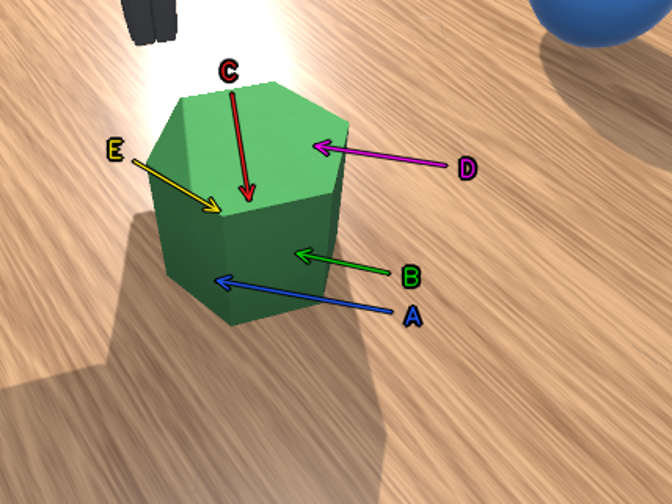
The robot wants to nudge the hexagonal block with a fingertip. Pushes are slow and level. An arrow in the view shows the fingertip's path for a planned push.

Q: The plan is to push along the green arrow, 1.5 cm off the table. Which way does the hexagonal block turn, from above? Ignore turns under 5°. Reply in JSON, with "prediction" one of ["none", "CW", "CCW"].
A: {"prediction": "CW"}
